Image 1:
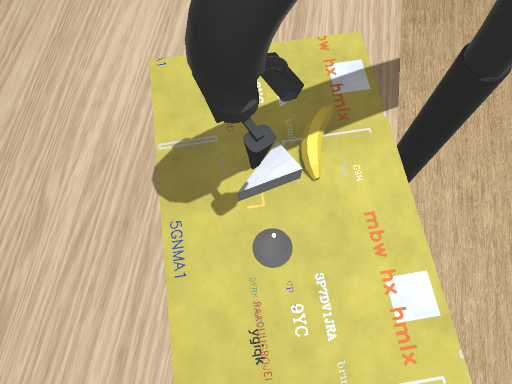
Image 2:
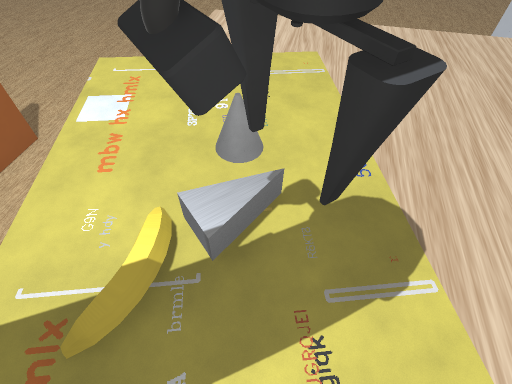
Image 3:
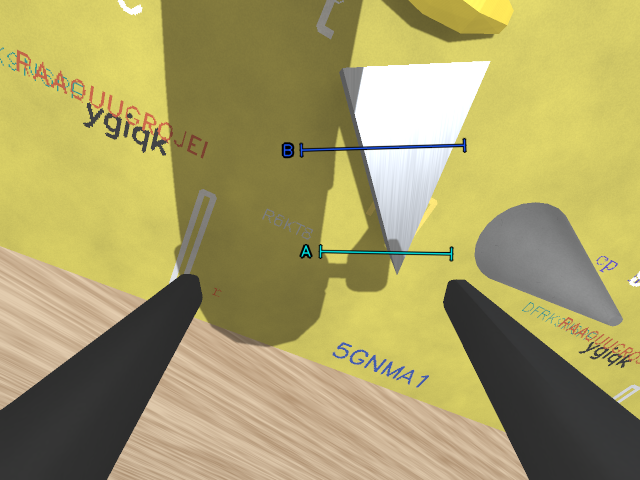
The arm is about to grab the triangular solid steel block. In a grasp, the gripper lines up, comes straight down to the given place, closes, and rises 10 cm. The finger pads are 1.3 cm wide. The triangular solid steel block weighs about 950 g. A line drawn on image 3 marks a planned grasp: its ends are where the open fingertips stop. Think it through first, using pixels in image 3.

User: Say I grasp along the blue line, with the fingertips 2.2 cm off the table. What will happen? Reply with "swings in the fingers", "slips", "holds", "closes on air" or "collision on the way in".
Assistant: Open fingertips: [301, 150] and [464, 145]
Way in: clear.
The fingers overlap it by 1.7 cm from their tips.
Width at the pads: 4.2 cm
Once gripped, the pads press on it about 15° from head-on.
Weight: about 950 g
Center of mass: [399, 143], 0.2 cm horizontally from the middle of where it's gripped
The pads can hold that.
Answer: holds
